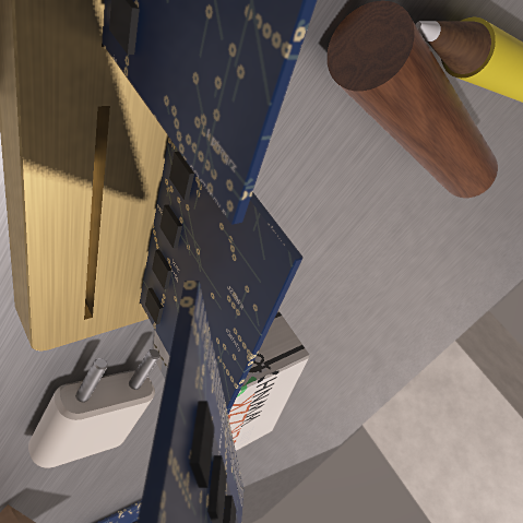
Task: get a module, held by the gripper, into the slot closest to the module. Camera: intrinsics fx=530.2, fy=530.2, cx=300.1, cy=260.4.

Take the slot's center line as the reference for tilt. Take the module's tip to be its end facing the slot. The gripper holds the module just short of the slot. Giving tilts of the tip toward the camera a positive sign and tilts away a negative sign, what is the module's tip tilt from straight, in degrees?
-13.3°

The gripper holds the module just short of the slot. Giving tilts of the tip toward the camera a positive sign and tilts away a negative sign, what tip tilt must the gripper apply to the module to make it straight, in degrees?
+13.3°

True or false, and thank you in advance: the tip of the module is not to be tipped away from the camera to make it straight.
True

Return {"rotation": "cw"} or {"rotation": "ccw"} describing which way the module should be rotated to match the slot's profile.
{"rotation": "cw"}

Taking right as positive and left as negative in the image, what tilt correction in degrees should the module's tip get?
-32.2°

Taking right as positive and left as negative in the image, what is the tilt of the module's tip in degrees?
32.2°

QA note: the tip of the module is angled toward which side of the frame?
Right

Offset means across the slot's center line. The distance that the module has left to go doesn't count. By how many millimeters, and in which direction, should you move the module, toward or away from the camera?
12 mm away from the camera

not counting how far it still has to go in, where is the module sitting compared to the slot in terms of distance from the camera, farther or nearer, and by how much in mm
nearer, 12 mm
